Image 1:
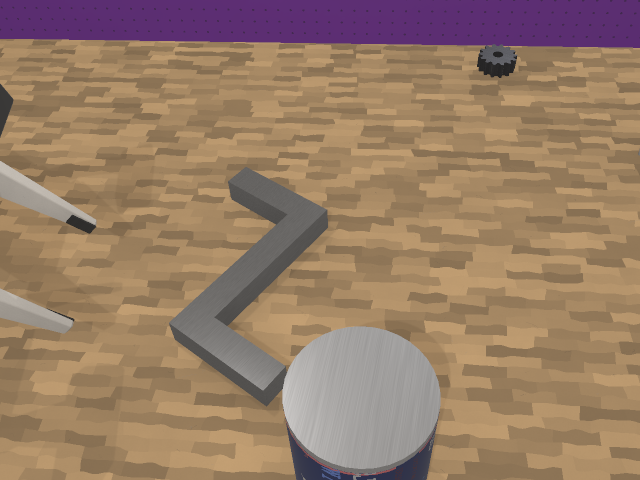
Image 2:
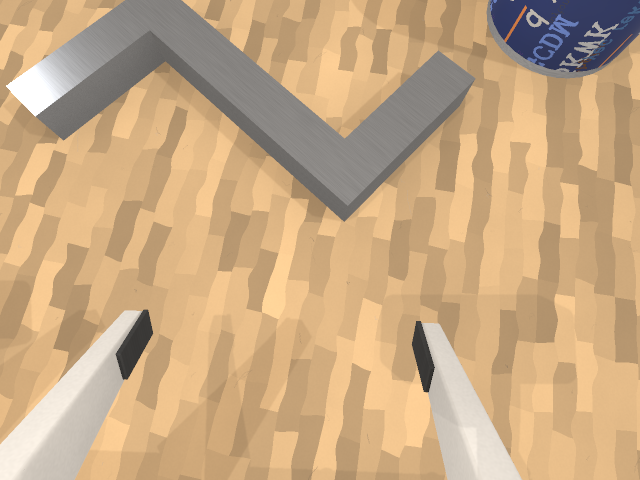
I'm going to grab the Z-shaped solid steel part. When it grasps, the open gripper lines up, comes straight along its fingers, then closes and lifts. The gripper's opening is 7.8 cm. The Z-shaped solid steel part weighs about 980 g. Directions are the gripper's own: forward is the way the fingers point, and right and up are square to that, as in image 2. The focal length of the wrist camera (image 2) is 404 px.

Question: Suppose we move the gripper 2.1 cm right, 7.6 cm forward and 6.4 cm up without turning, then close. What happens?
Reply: The fingers miss it, and close on air.

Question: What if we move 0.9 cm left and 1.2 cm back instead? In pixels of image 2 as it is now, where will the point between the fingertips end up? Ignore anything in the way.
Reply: (246, 355)
